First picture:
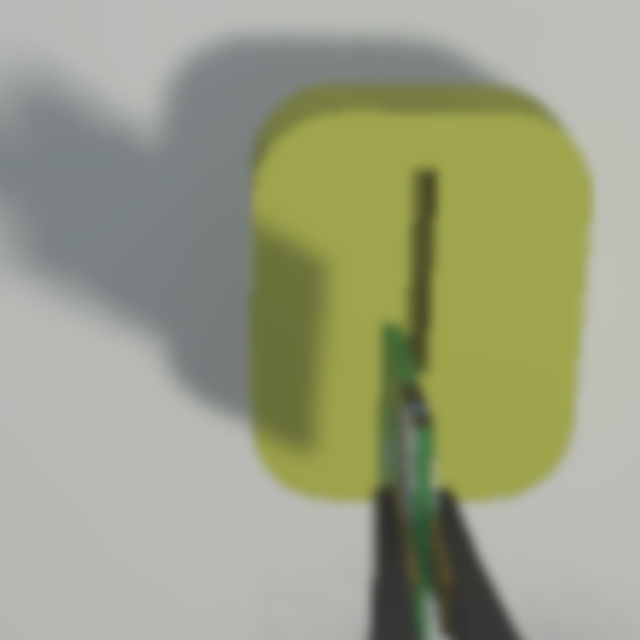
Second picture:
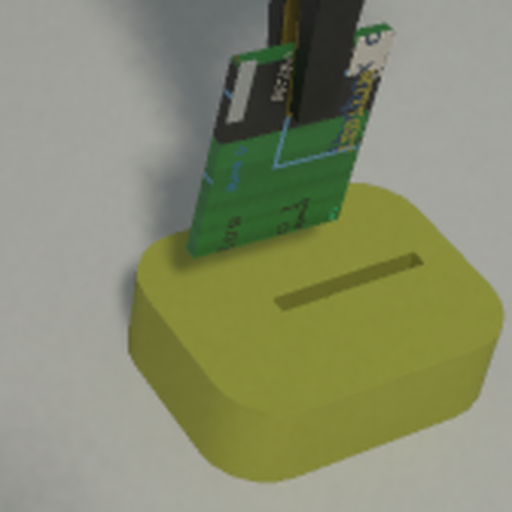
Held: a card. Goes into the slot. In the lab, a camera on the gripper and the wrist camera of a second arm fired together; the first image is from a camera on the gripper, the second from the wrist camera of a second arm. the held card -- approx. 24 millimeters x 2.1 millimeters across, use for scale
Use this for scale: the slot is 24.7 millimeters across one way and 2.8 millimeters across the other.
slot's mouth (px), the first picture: (421, 274)
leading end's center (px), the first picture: (387, 426)
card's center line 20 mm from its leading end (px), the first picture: (407, 499)
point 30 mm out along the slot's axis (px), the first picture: (455, 379)
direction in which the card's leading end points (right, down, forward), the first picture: [-0.04, -0.28, 0.96]
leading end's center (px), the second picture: (262, 235)
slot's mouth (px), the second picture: (349, 281)
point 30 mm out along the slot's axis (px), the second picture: (391, 115)
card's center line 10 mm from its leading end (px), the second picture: (278, 178)
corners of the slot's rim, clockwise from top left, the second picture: (271, 298), (413, 251), (425, 263), (282, 311)
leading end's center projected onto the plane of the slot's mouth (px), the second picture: (251, 289)
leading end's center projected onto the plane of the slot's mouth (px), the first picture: (379, 388)
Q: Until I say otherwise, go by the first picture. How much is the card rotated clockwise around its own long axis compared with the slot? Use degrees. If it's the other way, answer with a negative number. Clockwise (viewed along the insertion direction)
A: -1
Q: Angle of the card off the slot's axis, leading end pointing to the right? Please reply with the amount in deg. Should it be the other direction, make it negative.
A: -1
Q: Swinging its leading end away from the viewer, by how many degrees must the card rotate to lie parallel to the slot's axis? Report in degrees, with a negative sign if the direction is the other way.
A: -4
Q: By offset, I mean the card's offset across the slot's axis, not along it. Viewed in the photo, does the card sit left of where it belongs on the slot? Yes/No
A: Yes
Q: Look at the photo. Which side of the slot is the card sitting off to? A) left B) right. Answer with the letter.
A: A
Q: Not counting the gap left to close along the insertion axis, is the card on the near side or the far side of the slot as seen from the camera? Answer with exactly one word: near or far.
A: far
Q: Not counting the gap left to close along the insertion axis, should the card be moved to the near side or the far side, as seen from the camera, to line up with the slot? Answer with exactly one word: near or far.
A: near
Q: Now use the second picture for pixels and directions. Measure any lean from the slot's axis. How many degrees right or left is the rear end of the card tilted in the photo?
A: 3° right.
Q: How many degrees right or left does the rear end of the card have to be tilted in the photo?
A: 3° left.
